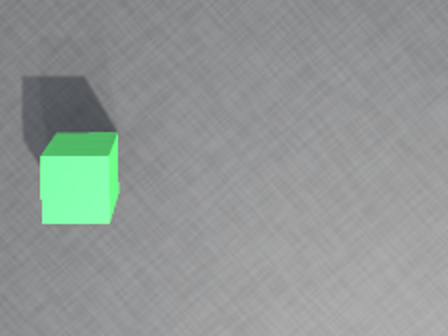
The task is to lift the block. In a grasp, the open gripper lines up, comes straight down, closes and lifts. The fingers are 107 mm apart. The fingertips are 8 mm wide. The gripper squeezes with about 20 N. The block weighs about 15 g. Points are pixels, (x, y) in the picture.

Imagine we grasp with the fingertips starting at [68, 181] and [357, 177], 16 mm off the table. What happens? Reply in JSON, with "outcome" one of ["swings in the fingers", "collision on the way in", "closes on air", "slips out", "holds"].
{"outcome": "collision on the way in"}
